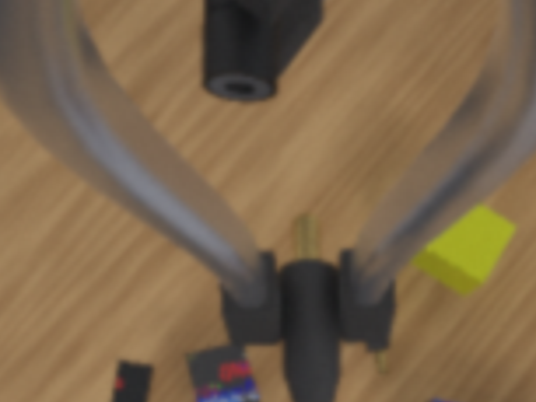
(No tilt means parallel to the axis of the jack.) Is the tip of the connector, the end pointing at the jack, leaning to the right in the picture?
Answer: No
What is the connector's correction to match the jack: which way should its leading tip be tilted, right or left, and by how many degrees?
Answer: Right, 3 degrees
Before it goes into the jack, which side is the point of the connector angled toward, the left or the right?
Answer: It's angled toward the left.
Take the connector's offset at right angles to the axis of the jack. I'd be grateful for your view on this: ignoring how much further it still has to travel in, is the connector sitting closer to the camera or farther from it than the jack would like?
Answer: farther
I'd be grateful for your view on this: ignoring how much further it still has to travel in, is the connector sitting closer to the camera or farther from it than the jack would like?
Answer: farther
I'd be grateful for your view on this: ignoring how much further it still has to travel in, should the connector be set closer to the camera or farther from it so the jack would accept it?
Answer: closer
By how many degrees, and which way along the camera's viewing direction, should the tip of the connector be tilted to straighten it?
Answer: 8° toward the camera
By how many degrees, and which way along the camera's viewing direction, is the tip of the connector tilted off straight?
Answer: 8° away from the camera
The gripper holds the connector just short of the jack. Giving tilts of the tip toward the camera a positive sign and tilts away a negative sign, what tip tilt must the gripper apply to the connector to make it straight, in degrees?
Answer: +8°
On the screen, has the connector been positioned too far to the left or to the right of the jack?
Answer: It has been positioned too far to the right.
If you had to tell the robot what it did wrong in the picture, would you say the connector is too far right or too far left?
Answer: I'd say it's too far right.
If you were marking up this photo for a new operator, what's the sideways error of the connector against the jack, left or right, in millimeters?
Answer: Right, 13.1 mm
